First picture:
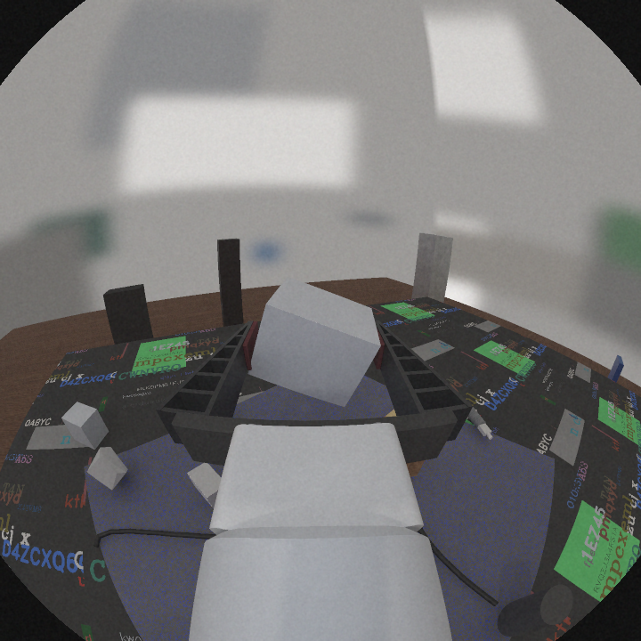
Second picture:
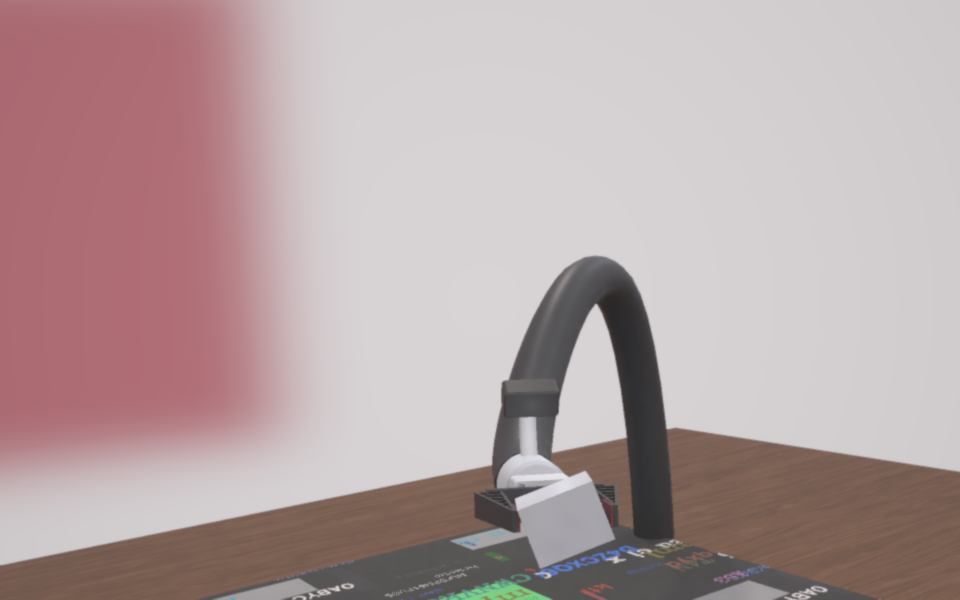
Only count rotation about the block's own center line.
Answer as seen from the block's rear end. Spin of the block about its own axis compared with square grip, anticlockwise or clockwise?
Clockwise
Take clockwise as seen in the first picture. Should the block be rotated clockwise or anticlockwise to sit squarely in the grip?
Anticlockwise
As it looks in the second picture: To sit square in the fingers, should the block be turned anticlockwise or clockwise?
Clockwise
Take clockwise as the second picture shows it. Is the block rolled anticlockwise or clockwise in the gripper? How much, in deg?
Anticlockwise, 20 deg
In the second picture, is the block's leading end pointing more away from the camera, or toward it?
Toward
